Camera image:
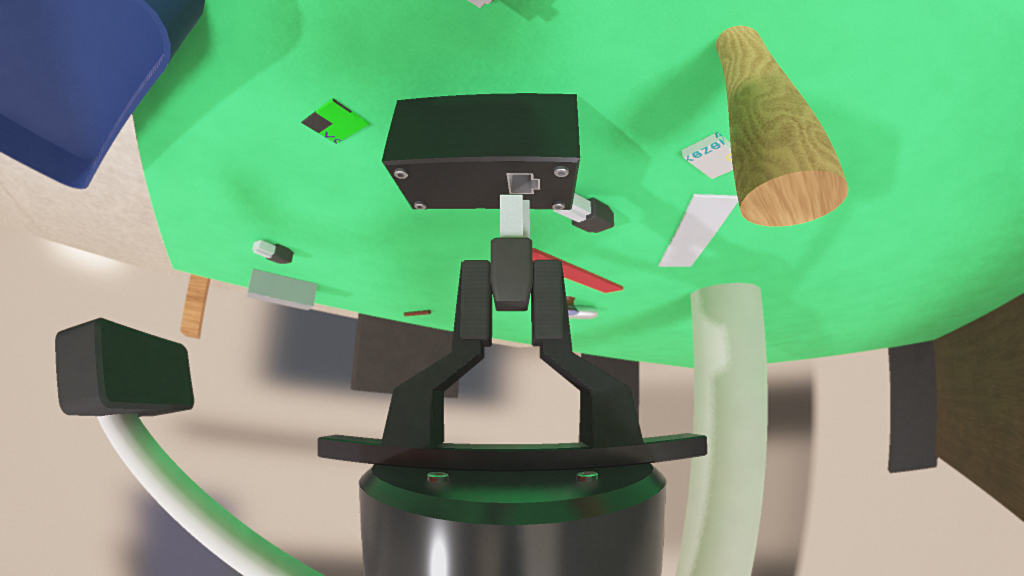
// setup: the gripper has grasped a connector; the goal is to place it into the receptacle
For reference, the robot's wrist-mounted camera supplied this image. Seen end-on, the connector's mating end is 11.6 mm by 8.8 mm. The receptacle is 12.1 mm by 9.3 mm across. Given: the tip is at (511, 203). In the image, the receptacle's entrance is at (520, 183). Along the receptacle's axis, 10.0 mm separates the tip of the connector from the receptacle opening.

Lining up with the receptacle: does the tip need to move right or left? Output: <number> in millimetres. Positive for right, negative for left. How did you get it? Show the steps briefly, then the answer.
Tip at (511, 203), receptacle at (520, 183)
Gap along the axis ≈ 10.0 mm
Pushed straight in, it lands at (512, 176)
Its miss has a component of 8.4 px left
Scale that way ≈ 3.04 px/mm
Offset = 8.4 / 3.04 = 2.8 mm
Answer: 2.8

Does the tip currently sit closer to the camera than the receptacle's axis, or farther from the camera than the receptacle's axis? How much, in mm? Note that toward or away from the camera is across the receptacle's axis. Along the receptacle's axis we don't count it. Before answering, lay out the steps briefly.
Tip at (511, 203), receptacle at (520, 183)
Gap along the axis ≈ 10.0 mm
Pushed straight in, it lands at (512, 176)
Its miss has a component of 7.1 px closer to the camera
Scale that way ≈ 1.56 px/mm
Offset = 7.1 / 1.56 = 4.6 mm
Answer: closer, 4.6 mm

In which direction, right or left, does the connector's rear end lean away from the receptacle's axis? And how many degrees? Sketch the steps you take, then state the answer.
Tip at (511, 203)
30 mm back along its center line: (511, 296)
If it were straight, that would be at (506, 296)
The difference has a component of 5.2 px right
At about 3.49 px/mm, that's 5.2 / 3.49 = 1.5 mm
Its rear end leans asin(1.5 / 30) = 3° that way, so its tip points left
Answer: right, 3°

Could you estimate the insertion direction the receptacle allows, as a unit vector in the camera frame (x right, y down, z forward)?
[0.05, -0.96, 0.26]
